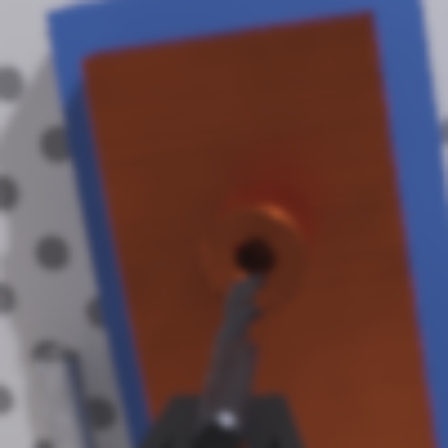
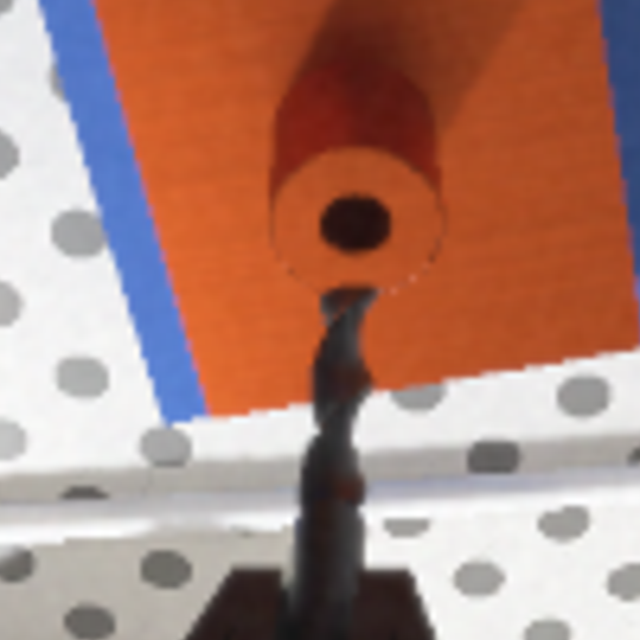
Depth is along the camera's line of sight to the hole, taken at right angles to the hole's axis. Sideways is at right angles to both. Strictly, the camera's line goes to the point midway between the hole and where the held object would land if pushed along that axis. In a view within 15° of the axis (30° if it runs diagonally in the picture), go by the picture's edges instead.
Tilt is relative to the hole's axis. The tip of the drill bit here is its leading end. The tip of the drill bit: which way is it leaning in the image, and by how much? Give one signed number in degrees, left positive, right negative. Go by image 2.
-4°
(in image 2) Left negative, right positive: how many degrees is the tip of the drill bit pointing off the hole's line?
4°
